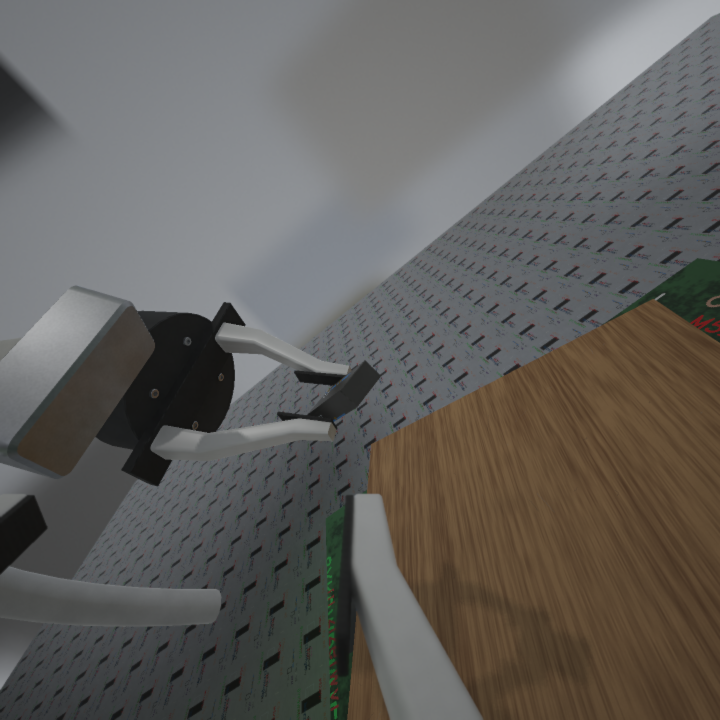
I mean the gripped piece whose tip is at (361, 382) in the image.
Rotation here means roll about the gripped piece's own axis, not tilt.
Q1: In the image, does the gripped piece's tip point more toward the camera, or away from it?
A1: toward

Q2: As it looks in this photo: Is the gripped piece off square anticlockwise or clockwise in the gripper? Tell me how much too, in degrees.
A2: clockwise, 20°
